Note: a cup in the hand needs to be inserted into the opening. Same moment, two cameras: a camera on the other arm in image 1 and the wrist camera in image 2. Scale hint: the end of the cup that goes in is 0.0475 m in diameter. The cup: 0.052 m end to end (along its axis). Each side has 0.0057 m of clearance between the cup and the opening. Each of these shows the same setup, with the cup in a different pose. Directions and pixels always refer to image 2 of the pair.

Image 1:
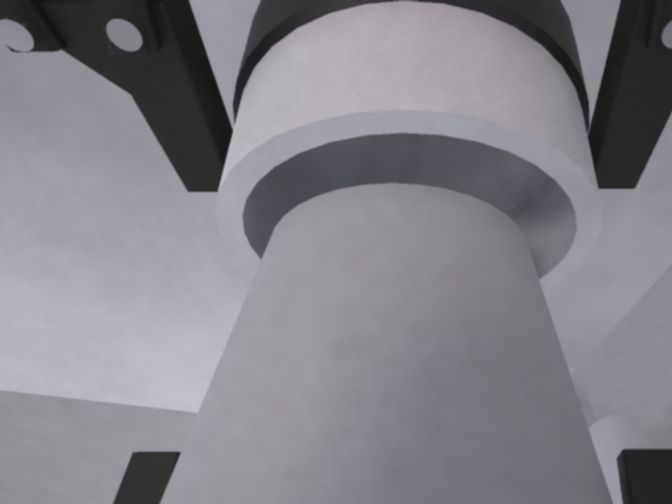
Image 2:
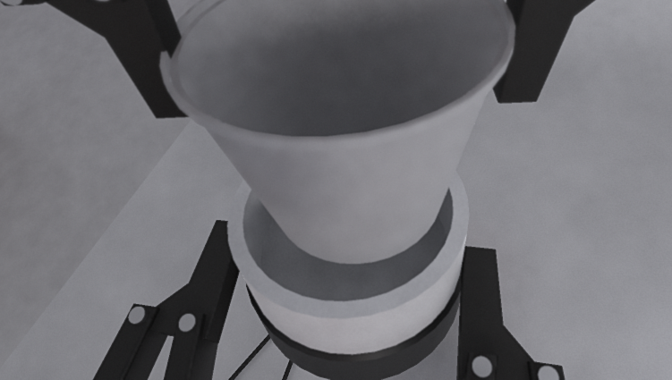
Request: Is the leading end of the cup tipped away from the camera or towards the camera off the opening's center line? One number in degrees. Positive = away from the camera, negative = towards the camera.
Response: 0
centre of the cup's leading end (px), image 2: (357, 190)
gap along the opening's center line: 0.8 mm

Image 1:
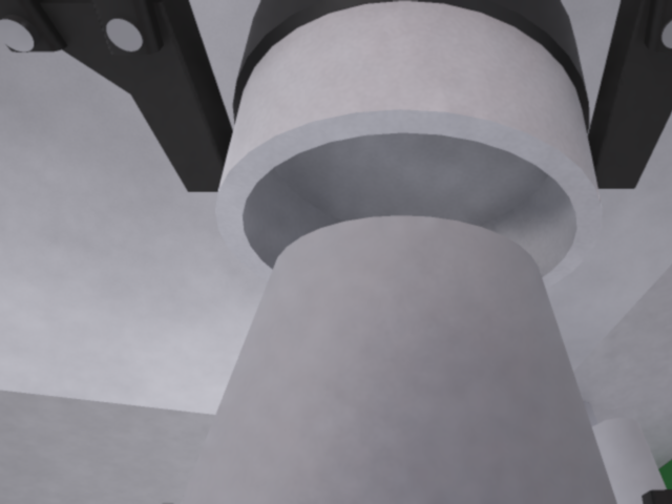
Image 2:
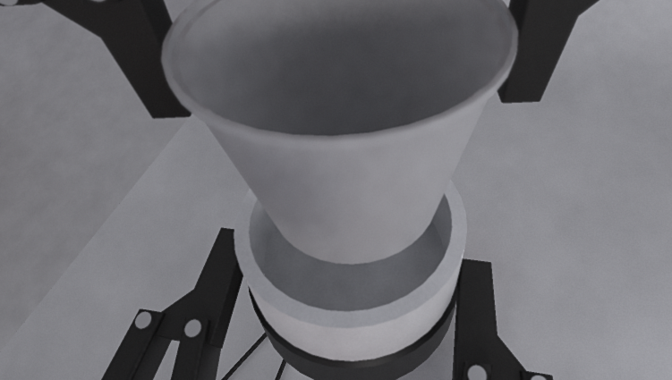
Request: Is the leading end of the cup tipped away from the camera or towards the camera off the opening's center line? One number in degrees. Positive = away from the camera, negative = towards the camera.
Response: 0
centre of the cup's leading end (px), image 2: (353, 190)
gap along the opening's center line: 7.0 mm

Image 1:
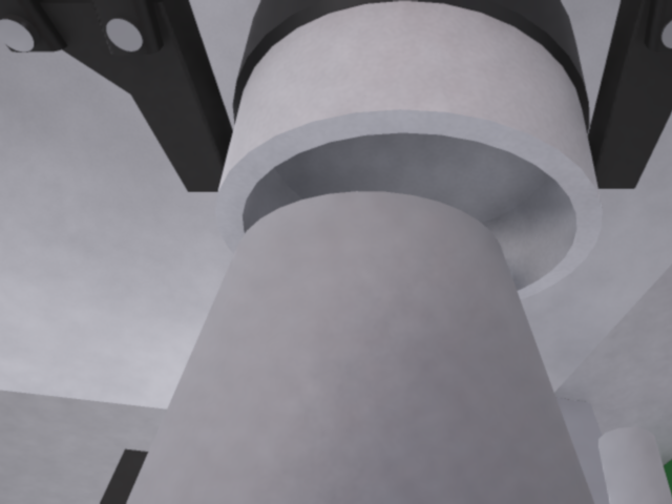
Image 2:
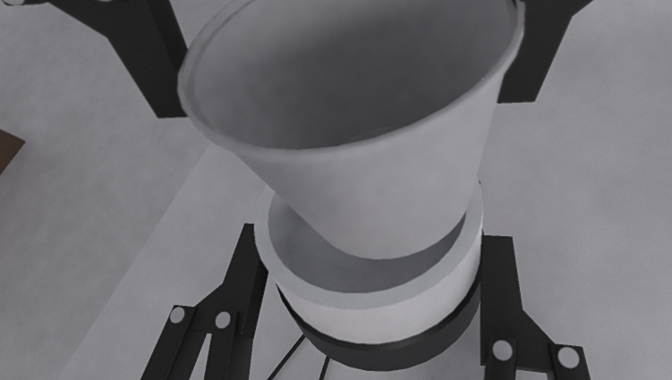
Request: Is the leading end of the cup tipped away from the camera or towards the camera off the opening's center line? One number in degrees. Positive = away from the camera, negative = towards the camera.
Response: 2
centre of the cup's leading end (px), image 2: (387, 184)
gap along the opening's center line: 4.5 mm
